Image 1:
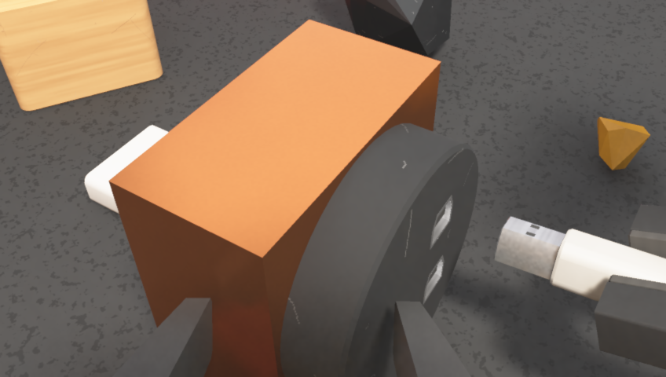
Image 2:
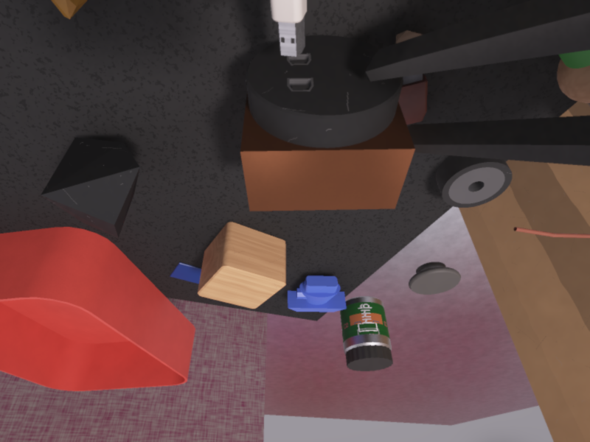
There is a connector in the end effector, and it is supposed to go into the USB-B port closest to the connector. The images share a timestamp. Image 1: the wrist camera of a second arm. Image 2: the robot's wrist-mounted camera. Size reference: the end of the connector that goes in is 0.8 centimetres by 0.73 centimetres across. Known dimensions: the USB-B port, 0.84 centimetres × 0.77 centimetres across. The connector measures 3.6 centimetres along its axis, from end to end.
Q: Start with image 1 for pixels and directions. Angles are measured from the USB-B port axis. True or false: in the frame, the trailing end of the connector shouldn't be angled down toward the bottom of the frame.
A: False
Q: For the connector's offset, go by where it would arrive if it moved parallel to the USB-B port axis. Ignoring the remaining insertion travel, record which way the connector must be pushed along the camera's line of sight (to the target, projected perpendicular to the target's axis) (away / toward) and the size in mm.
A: Toward, 3 mm
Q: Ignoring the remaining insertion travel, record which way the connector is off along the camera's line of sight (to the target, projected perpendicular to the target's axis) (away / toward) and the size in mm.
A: Away, 3 mm
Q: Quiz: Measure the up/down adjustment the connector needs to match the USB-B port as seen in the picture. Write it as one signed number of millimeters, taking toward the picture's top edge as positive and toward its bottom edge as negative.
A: -2 mm
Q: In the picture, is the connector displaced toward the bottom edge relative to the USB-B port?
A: No
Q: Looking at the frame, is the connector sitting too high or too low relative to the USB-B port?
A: Too high
